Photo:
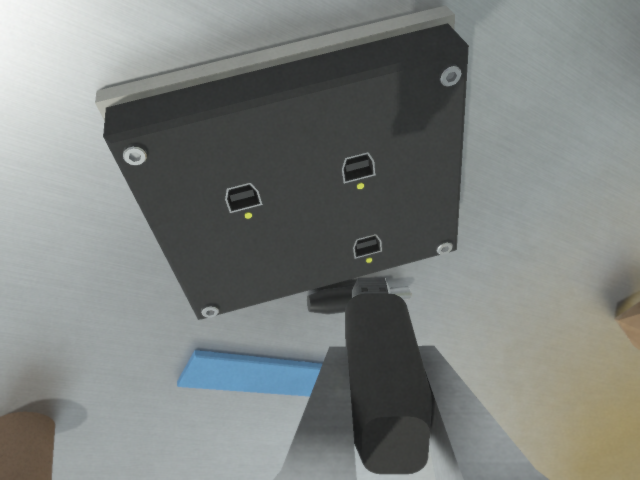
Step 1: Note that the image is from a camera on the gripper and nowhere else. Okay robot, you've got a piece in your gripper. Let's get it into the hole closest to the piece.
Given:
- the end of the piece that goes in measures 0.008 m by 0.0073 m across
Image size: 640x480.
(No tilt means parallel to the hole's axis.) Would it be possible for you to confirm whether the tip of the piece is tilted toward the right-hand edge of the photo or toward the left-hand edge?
It is tilted toward the right-hand edge.
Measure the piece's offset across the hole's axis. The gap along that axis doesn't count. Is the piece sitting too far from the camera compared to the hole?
No
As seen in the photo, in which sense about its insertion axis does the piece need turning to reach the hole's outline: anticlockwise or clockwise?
anticlockwise
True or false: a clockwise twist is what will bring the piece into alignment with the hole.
False
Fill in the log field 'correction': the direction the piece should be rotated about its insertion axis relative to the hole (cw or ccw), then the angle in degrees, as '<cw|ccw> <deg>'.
ccw 10
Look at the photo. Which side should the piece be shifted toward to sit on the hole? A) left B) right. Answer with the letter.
B
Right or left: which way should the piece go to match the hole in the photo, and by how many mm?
Right, 9 mm
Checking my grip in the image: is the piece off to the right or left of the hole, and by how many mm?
Left, 9 mm
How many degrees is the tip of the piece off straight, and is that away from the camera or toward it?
26°, away from the camera
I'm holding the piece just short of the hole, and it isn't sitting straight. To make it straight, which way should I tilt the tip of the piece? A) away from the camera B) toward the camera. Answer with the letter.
B
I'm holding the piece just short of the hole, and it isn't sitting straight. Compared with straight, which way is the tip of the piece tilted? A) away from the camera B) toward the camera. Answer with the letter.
A
